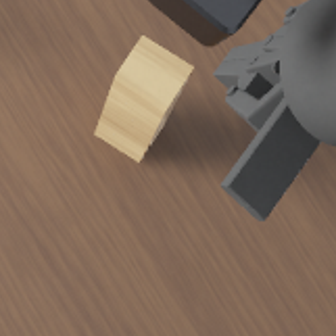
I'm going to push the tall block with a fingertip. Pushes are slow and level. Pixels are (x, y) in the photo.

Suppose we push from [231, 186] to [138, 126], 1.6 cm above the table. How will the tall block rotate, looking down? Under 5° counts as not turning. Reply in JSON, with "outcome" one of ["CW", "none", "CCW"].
{"outcome": "none"}
